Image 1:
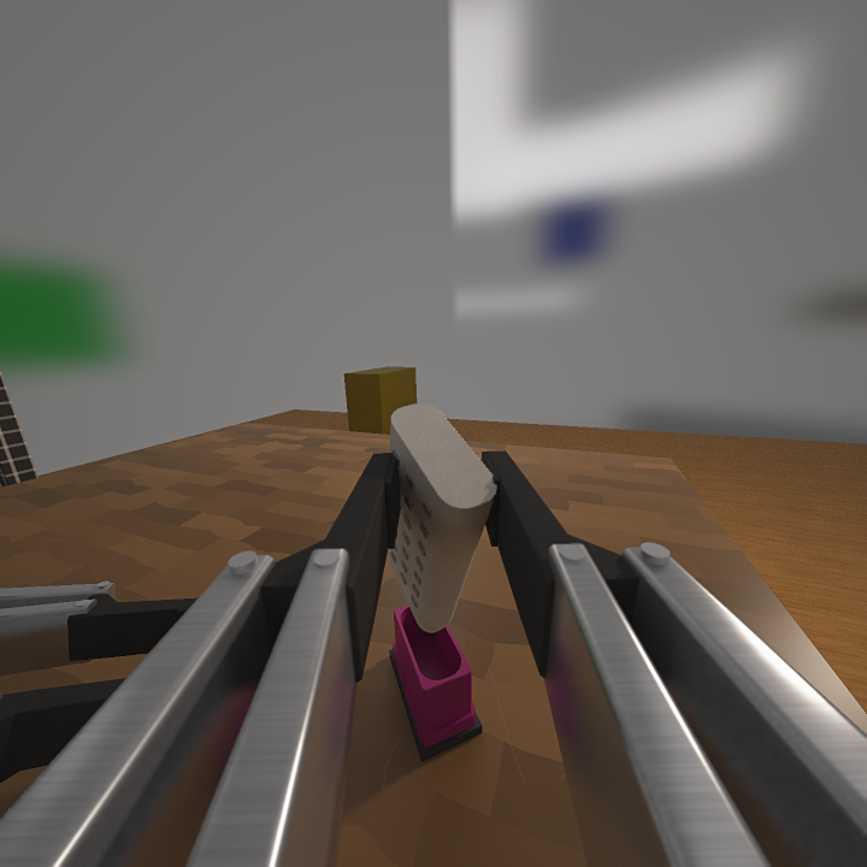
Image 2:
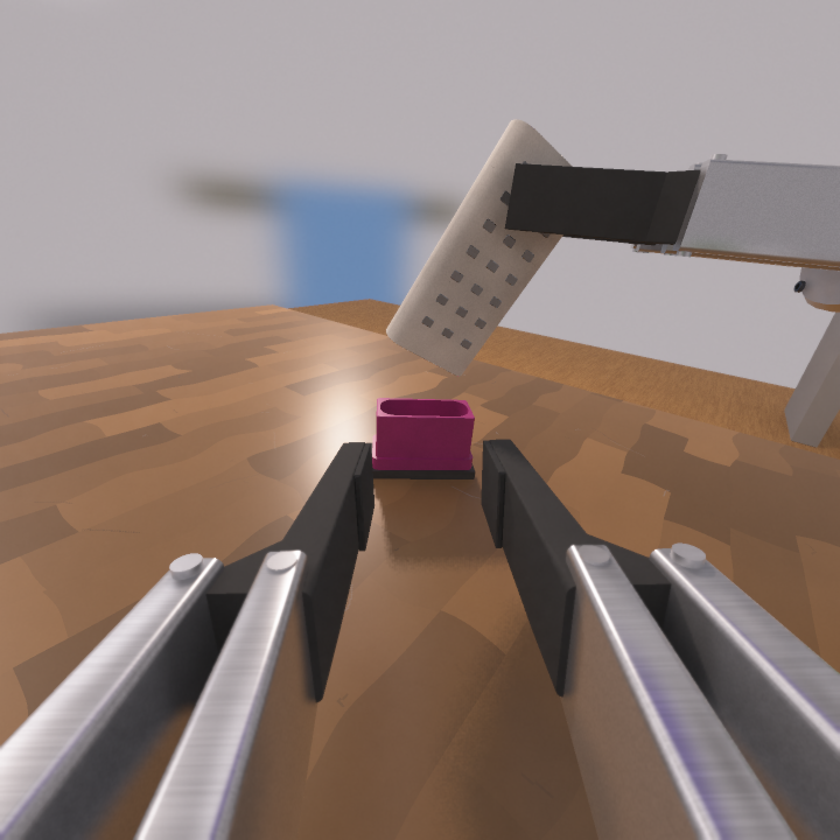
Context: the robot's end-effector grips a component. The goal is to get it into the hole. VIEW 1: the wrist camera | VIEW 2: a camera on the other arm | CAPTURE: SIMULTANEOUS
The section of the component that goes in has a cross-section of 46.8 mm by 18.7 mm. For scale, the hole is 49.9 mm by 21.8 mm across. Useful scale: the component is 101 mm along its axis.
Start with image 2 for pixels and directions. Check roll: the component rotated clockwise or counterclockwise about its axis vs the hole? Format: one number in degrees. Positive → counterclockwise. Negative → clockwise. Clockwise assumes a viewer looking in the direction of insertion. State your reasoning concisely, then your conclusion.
Across its lower end, its midline runs from [386, 332] to [459, 372]
Matched to the hole, that would run from [385, 330] to [460, 374]
So it's rolled about 8° counterclockwise
So: 8
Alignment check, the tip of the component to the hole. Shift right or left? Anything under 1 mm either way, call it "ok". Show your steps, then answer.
Lower end at [424, 353], hole at [424, 407]
Gap along the axis ≈ 32.4 mm
Pushed straight in, it lands at [420, 409]
Its miss has a component of 3.6 px left
Scale that way ≈ 1.78 px/mm
Offset = 3.6 / 1.78 = 2.0 mm
So: right
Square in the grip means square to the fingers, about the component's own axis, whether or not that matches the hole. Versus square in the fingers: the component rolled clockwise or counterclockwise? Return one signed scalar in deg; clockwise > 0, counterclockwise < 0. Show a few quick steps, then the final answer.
Across its lower end, its midline runs from [386, 332] to [459, 372]
Square in the fingers, that would run from [388, 327] to [461, 379]
So it's rolled about 27° counterclockwise
So: -27
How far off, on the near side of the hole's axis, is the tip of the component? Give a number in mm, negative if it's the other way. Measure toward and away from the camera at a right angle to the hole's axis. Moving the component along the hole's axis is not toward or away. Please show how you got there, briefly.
Image 2: lower end at [424, 353], hole at [424, 407]
Image 1: lower end at [419, 584], hole at [428, 636]
Let g be the gap along the axis, d the offset away from image 2's camera, and s the offset to the right in image 2
s ≈ -2.0 mm
In image 2 it looks 28.2 mm out along the axis: 0.91 g + 0.41 d = 28.2
In image 1 it looks -3.6 mm across the axis (right is positive): 0.98 d + 0.2 s = -3.6
Solving: g = 32.5 mm, d = -3.3 mm
So: 3.3
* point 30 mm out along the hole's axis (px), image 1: [426, 589]
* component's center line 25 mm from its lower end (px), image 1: [422, 561]
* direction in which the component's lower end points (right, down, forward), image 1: [-0.09, 0.73, 0.68]
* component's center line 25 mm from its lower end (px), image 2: [451, 312]
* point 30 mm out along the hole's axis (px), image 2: [428, 356]
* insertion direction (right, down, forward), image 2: [-0.07, 0.90, 0.44]
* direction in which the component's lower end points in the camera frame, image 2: [-0.54, 0.75, 0.39]
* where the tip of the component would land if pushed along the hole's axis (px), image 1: [421, 635]
